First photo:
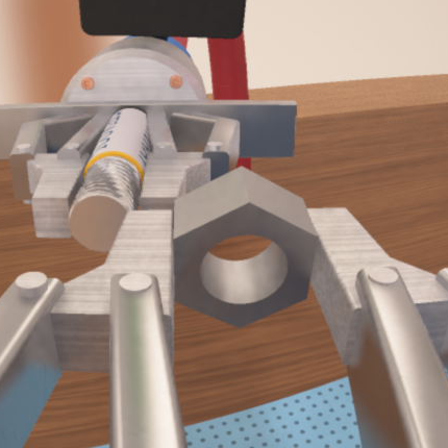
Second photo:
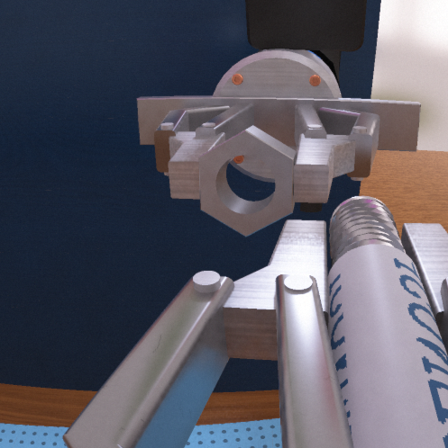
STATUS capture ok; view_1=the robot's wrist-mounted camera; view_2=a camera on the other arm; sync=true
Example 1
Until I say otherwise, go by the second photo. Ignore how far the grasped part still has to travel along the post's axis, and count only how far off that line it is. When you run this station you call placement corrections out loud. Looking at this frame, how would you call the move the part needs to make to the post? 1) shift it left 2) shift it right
2
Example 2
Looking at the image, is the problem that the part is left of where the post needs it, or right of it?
It's left of it.
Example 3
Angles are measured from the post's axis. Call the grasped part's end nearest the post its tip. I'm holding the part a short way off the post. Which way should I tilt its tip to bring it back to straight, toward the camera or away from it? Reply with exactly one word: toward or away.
away
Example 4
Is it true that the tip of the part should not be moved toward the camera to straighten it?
Yes
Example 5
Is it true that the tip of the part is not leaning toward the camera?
No
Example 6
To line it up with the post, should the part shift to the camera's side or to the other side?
the other side
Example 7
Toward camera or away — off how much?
2.1 mm toward the camera.
